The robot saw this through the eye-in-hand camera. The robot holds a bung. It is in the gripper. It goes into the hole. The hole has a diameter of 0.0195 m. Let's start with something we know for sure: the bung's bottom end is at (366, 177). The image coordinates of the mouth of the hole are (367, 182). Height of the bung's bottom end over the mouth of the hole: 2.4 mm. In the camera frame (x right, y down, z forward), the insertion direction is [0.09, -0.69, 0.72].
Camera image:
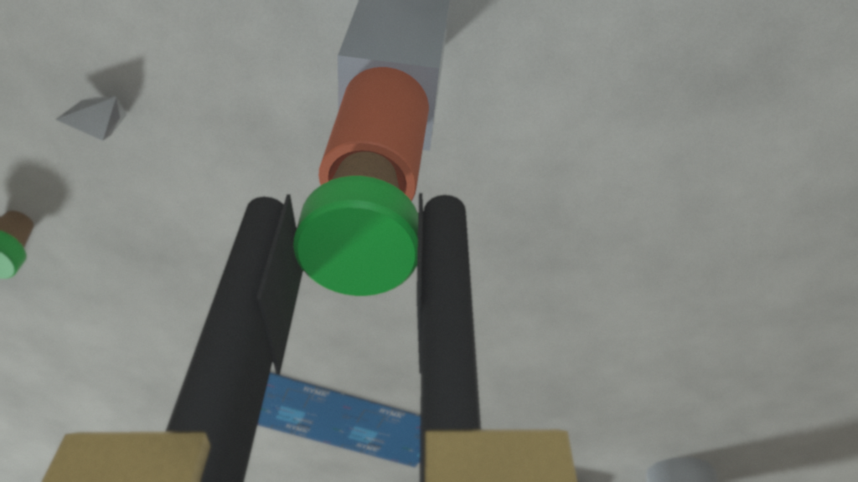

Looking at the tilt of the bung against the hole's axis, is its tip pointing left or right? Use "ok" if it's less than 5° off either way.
ok
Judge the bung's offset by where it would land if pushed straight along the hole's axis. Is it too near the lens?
Yes
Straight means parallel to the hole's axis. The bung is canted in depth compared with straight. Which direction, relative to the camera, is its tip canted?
Away from the camera
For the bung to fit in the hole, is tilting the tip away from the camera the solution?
No
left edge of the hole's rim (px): (328, 172)
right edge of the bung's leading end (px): (395, 183)
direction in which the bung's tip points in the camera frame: [0.00, -0.64, 0.77]
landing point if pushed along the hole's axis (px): (368, 170)
